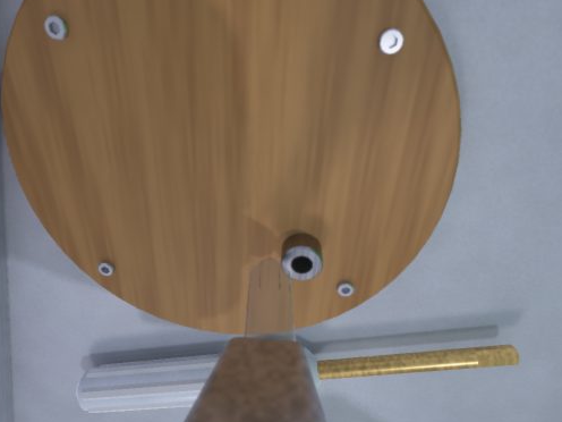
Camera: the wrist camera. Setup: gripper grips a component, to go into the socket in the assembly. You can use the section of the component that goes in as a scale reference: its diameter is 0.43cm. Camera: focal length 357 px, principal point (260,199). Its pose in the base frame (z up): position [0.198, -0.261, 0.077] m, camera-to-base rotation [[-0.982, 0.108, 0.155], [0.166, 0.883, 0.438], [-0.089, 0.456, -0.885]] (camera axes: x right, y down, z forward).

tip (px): (269,263)
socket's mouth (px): (301,264)
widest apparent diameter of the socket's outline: 22 px
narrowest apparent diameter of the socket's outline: 18 px
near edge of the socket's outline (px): (302,255)
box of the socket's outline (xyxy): [290, 255, 312, 273]
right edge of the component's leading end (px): (277,263)
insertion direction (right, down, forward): [0.09, -0.46, 0.89]
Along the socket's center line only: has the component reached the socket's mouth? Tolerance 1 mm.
yes
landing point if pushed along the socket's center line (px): (269,262)
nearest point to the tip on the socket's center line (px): (301,265)
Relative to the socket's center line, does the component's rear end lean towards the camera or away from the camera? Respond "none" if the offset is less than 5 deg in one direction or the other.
none
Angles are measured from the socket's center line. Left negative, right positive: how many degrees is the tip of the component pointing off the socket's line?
-3.7°
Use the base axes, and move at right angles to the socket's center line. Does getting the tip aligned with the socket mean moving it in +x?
no
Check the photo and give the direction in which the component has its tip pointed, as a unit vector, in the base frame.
[0.06, -0.01, -1.00]
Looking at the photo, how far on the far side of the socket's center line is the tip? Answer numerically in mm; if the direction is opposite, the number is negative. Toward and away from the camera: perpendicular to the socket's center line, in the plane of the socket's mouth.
0
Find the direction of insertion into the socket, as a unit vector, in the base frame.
[0.00, 0.00, -1.00]
